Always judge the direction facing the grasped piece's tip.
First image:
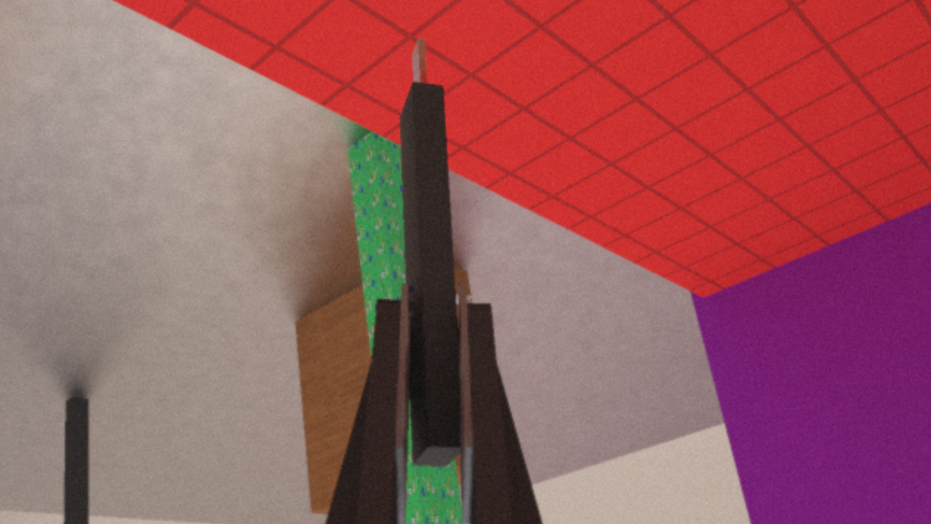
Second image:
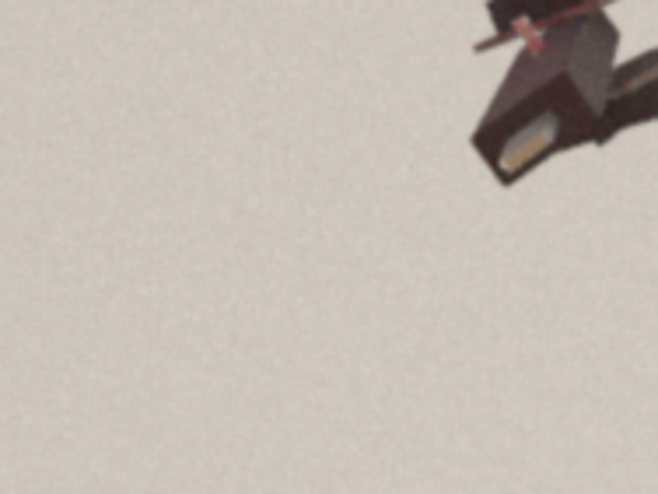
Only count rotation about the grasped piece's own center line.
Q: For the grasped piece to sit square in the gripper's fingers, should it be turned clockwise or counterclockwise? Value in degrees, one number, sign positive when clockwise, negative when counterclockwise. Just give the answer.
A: 14

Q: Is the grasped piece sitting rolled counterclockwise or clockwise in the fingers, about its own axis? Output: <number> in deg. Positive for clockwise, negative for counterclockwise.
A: -14
